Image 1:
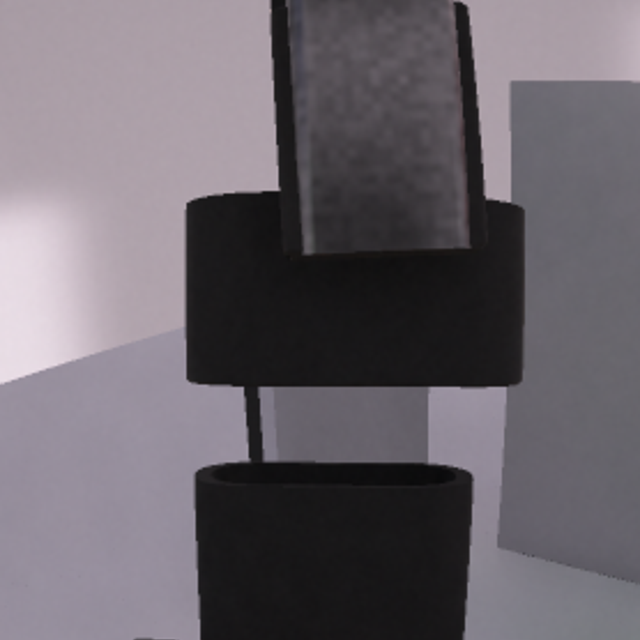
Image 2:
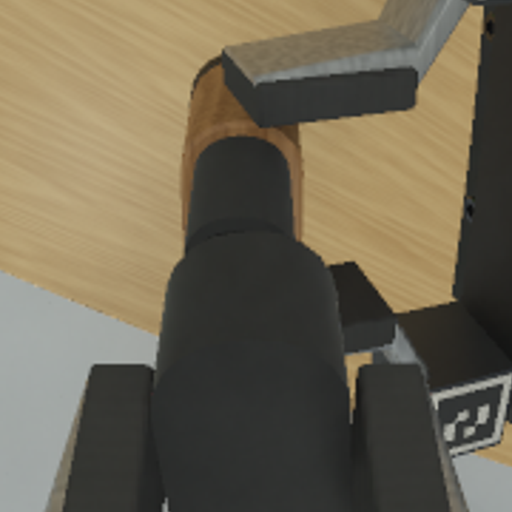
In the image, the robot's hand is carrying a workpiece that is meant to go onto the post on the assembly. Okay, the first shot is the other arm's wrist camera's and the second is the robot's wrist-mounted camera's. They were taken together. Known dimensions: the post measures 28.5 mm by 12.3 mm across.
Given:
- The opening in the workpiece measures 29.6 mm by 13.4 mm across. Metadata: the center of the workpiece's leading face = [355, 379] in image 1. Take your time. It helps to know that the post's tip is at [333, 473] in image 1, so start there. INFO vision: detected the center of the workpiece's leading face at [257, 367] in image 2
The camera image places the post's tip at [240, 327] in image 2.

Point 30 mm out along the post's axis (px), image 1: [335, 176]
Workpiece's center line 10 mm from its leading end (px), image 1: [356, 276]
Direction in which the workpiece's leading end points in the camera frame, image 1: [0.00, 0.98, 0.19]
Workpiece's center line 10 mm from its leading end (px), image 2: [257, 433]
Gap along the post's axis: 10 mm
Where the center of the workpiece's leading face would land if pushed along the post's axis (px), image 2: [256, 312]
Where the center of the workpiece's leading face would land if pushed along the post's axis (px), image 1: [354, 477]

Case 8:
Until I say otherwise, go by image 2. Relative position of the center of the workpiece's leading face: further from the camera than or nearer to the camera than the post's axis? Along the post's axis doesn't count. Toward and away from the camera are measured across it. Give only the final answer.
Nearer

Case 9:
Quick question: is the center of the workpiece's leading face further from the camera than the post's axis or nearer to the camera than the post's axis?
Nearer

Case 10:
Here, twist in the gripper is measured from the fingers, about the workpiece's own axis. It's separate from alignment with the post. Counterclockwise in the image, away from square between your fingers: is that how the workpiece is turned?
Yes

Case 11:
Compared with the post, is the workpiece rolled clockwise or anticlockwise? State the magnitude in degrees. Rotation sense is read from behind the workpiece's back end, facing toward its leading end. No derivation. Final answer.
3.7° anticlockwise
